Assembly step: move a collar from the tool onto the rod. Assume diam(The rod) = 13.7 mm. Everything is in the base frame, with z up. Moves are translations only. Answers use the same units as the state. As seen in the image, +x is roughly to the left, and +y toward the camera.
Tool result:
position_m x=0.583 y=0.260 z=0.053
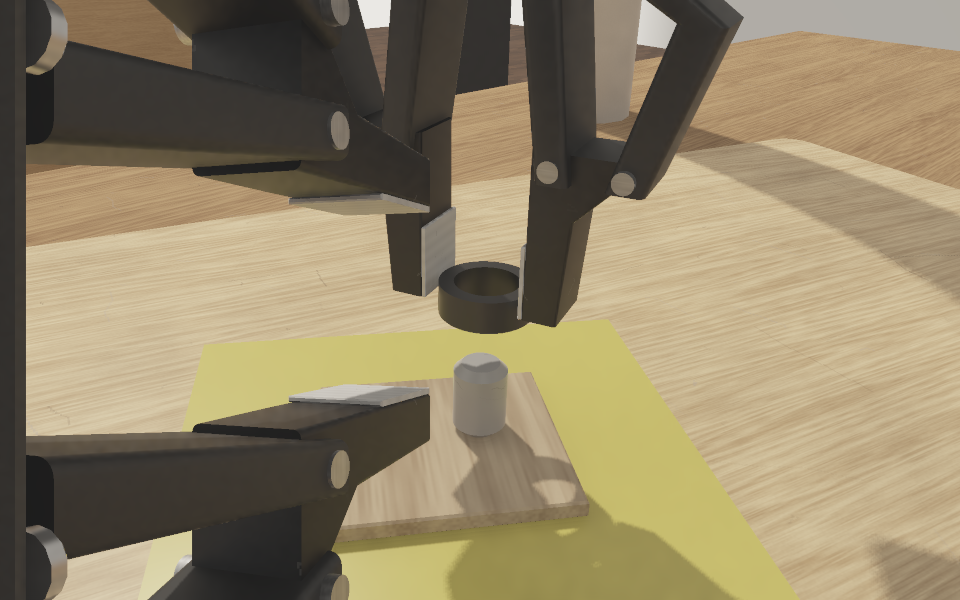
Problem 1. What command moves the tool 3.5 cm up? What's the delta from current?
x=0.000 y=0.000 z=0.035

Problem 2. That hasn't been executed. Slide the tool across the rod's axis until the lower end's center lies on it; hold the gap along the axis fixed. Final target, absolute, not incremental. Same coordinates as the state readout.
x=0.584 y=0.260 z=0.053
